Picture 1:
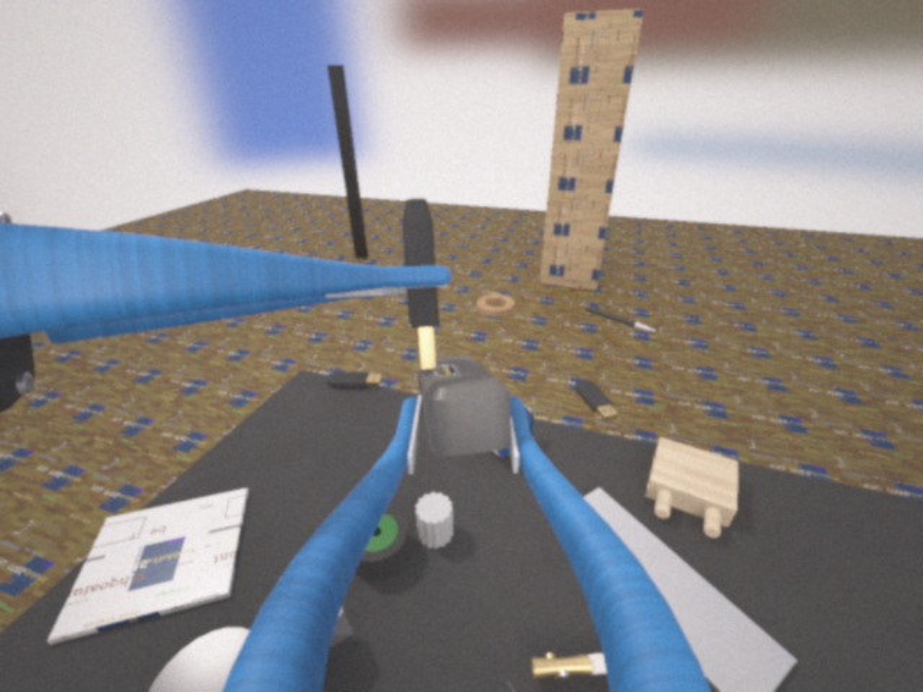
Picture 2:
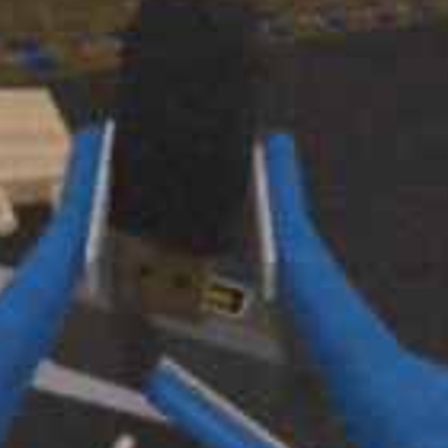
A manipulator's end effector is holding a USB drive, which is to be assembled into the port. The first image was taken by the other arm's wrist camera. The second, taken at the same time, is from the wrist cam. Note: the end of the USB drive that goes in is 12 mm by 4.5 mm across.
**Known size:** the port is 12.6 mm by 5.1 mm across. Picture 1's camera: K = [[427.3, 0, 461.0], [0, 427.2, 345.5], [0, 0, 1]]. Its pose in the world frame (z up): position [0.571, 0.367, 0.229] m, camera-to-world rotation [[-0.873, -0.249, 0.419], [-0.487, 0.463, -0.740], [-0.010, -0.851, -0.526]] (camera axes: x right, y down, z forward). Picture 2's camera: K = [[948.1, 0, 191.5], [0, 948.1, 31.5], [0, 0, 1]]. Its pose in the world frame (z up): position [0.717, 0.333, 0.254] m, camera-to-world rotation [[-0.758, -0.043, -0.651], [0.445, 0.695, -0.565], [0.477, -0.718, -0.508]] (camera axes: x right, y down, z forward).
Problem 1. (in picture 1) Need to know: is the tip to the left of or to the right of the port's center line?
left
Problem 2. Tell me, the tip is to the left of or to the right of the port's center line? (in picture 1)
left
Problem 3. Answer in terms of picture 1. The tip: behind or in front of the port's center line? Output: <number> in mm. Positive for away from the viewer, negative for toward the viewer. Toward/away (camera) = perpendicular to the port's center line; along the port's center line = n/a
3.7
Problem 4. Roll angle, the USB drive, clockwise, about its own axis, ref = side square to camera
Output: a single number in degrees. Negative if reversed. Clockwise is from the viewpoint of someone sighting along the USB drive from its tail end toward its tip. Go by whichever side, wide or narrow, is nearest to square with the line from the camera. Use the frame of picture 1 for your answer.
-5
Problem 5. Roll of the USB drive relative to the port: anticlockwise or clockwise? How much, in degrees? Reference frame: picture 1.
anticlockwise, 1°
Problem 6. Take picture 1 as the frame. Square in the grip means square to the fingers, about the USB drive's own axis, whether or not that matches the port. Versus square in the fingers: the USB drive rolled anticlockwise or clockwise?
clockwise
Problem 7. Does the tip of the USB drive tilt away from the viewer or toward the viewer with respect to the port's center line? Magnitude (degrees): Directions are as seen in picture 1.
toward, 1°
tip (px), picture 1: (426, 365)
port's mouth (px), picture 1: (444, 369)
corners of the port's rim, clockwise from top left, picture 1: (433, 366), (450, 365), (456, 373), (438, 375)
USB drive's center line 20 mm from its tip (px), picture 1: (421, 297)
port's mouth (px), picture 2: (200, 290)
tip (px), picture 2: (163, 298)
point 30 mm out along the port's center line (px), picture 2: (228, 113)
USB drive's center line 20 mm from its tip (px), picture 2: (178, 180)
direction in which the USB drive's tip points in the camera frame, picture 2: [-0.11, 0.89, 0.44]
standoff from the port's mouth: 0.9 mm
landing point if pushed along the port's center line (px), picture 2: (163, 303)
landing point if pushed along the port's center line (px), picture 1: (426, 368)
